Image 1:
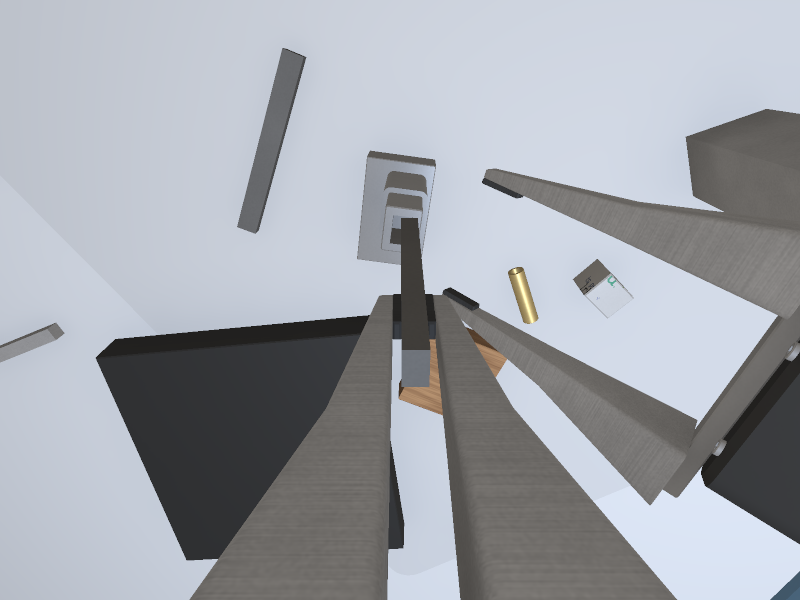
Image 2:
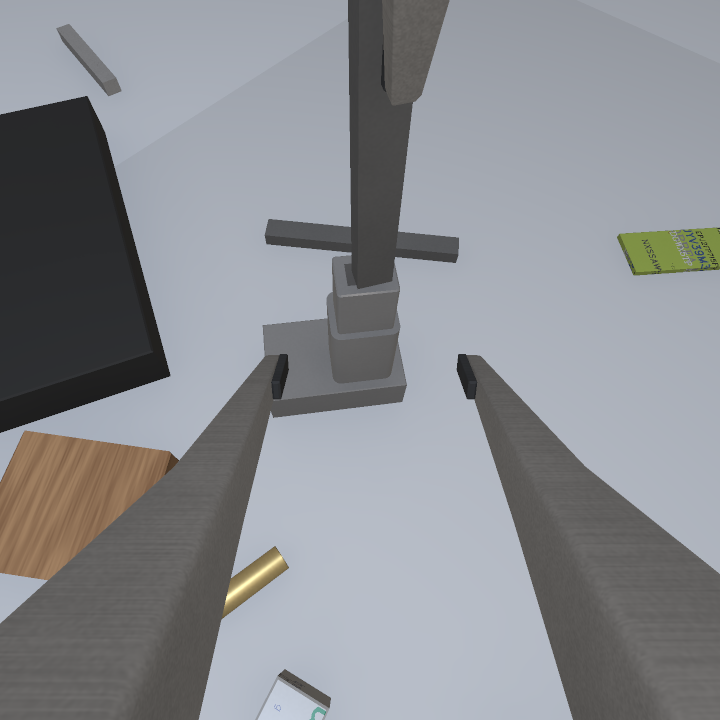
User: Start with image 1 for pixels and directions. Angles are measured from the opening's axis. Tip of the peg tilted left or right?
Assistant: Left

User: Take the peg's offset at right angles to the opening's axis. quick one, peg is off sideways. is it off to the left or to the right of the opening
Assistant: to the right

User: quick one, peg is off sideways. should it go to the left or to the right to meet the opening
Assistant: to the left

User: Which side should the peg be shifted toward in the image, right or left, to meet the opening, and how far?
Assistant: Left, 2.8 mm

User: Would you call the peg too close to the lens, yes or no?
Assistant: Yes

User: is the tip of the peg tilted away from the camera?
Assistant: no

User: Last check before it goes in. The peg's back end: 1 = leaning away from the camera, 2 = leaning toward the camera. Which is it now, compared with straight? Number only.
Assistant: 1

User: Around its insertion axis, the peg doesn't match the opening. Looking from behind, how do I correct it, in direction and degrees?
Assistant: Clockwise by 7°
